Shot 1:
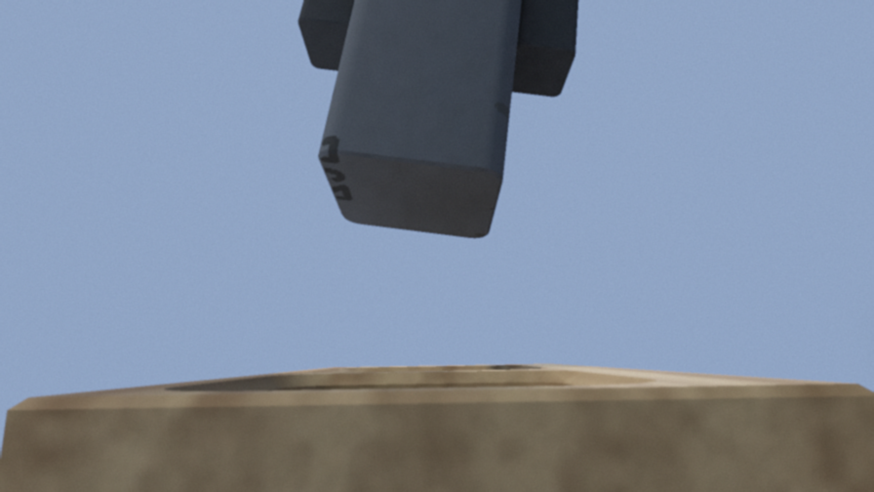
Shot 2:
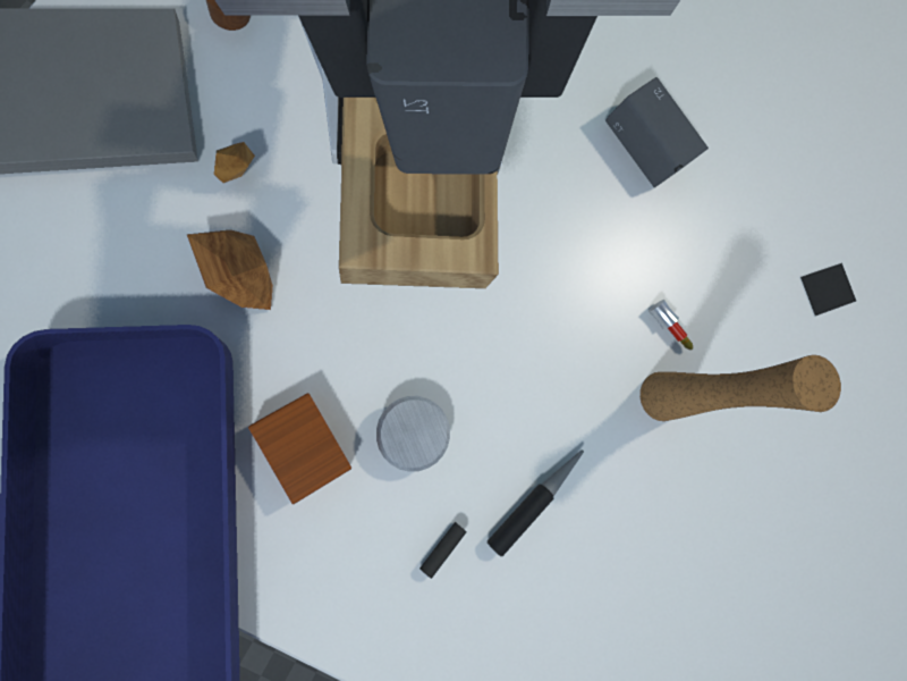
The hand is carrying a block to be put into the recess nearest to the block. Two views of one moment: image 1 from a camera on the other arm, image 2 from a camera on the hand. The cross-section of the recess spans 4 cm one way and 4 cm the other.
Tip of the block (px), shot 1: x=412, y=201
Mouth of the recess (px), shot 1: x=428, y=368
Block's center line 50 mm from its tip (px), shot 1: x=443, y=10
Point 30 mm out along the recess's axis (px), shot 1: x=426, y=225
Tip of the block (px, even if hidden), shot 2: x=448, y=121
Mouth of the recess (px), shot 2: x=428, y=182
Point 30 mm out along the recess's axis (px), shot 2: x=438, y=144
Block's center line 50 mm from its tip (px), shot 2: x=448, y=38
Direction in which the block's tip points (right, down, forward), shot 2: [-0.01, 0.01, 1.00]
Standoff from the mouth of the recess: 33 mm
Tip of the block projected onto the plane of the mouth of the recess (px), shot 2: x=435, y=167
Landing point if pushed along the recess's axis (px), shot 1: x=413, y=369
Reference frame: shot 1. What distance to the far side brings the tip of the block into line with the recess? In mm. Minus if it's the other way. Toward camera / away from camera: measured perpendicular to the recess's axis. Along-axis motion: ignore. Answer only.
6
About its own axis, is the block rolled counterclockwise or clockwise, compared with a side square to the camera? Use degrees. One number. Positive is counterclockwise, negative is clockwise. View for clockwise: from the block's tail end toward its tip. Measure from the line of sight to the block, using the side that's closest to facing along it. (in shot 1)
-6.1
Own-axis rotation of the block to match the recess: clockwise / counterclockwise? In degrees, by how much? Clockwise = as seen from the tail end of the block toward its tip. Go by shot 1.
Clockwise, 0.2°
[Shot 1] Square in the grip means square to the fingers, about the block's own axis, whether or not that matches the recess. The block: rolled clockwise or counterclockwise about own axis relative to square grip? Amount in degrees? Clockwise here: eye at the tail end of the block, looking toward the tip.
Clockwise, 0.5°
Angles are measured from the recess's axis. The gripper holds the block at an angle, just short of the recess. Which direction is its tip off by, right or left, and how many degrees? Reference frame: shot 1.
Left, 8.8 degrees
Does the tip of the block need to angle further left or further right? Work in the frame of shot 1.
Further right
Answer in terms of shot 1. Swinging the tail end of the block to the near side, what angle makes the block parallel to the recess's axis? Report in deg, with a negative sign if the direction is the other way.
7.9
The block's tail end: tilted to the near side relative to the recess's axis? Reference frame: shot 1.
No
